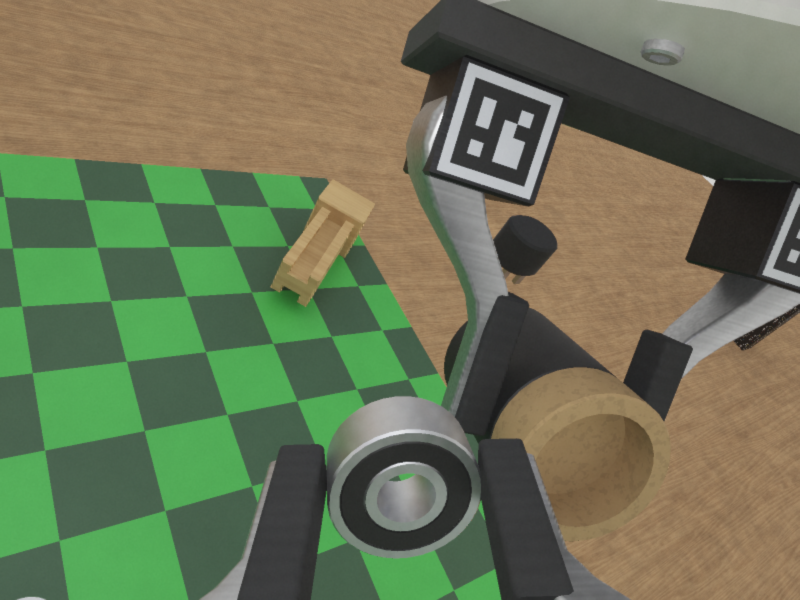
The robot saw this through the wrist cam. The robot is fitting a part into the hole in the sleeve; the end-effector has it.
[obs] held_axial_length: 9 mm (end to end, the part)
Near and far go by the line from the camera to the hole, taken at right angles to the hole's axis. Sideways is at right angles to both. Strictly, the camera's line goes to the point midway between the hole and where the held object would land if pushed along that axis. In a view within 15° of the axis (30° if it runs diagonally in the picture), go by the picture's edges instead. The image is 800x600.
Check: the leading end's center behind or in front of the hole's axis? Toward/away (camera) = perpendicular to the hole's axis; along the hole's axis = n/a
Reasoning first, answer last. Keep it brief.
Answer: Leading end at (398, 458), hole at (592, 472)
Gap along the axis ≈ 0.7 mm
Pushed straight in, it lands at (397, 456)
Its miss has a component of 110.4 px toward the viewer
Scale that way ≈ 5.25 px/mm
Offset = 110.4 / 5.25 = 21.0 mm
=> In front
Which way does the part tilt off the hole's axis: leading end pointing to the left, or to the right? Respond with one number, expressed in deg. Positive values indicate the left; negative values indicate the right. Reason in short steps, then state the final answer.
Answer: Leading end at (398, 458)
10 mm back along its center line: (408, 506)
If it were straight, that would be at (411, 504)
The difference has a component of 3.7 px to the left
At about 7.75 px/mm, that's 3.7 / 7.75 = 0.5 mm
Its tail end leans asin(0.5 / 10) = 3° that way, so its leading end points to the right
=> -3
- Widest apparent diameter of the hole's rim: 133 px
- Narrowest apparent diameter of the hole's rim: 102 px
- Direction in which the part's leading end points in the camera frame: [-0.14, -0.35, 0.93]
